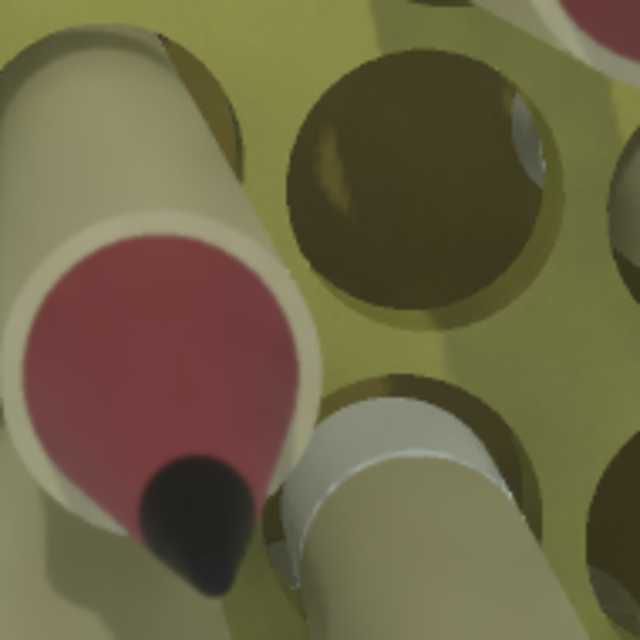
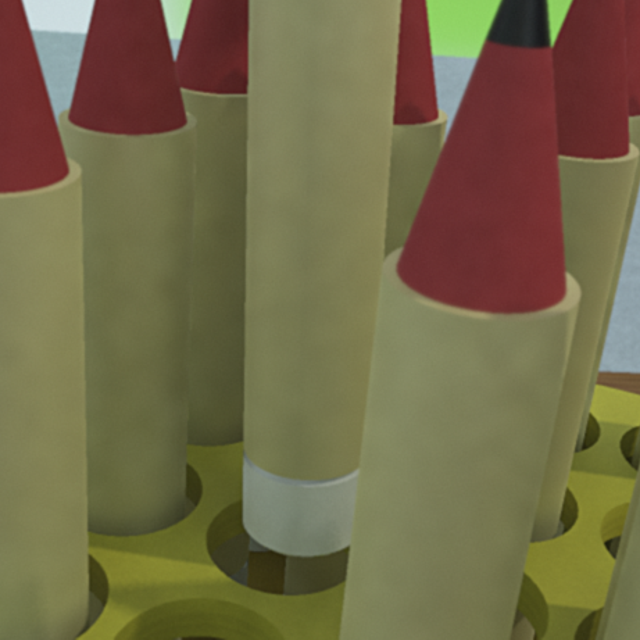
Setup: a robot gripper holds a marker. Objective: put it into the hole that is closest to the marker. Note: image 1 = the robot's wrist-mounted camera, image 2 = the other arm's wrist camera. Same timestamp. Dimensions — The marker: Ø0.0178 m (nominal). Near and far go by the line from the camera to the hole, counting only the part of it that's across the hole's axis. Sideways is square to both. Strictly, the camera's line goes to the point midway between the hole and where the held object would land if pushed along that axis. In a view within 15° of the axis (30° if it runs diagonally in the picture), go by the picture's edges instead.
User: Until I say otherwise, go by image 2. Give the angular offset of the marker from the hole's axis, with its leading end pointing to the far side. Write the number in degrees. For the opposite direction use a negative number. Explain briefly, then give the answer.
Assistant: Leading end at [303, 523]
50 mm back along its center line: [317, 189]
If it were straight, that would be at [333, 195]
The difference has a component of 4.6 px to the far side
At about 2.57 px/mm, that's 4.6 / 2.57 = 1.8 mm
Its rear end leans asin(1.8 / 50) = 2° that way, so its leading end points to the near side
So: -2
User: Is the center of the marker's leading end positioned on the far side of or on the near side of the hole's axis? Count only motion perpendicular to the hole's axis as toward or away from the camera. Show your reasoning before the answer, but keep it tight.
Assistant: Image 2: leading end at [303, 523], hole at [285, 540]
Image 1: leading end at [390, 502], hole at [402, 517]
Let g be the gap along the axis, d the offset away from image 2's camera, and s the offset to the right in image 2
s ≈ 2.4 mm
In image 2 it looks 2.6 mm out along the axis: 0.78 g + 0.62 d - 0.01 s = 2.6
In image 1 it looks -0.3 mm across the axis (right is positive): -0.98 d + 0.22 s = -0.3
Solving: g = 2.7 mm, d = 0.8 mm
So: far side
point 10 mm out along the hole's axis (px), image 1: [427, 565]
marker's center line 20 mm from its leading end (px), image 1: [436, 619]
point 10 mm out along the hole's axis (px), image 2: [290, 483]
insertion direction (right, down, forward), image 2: [-0.07, 0.91, 0.41]
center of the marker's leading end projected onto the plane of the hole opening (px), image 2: [302, 538]
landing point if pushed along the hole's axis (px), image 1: [384, 491]
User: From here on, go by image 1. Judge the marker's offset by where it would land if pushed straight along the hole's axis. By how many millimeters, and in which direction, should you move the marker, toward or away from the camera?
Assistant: 2.6 mm away from the camera
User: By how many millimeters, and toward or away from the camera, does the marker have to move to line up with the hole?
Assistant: 2.6 mm away from the camera.
